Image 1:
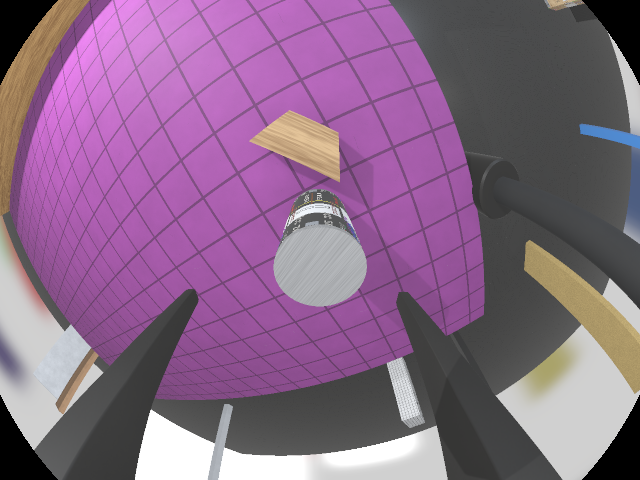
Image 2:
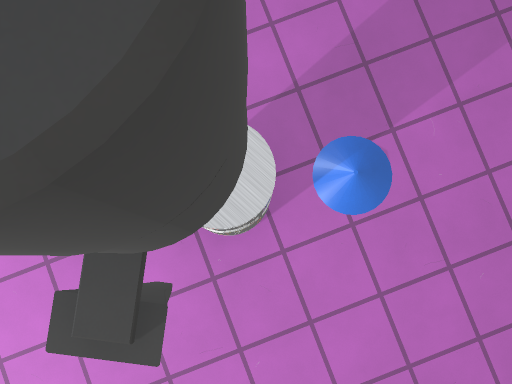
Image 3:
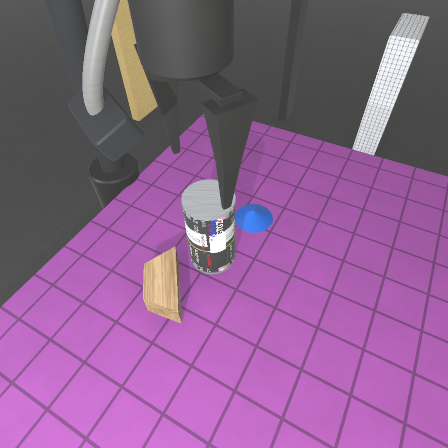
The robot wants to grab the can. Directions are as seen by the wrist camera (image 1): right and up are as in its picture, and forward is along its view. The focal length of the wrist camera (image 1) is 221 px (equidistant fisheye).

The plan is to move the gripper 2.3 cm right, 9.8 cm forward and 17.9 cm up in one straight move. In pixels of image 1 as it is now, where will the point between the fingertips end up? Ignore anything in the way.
[330, 96]

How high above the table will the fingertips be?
0.9 cm

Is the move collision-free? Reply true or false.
true

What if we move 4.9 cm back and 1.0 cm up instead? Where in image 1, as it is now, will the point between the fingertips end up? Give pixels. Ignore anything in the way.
[268, 314]

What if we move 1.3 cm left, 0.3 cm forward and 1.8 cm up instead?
[267, 261]
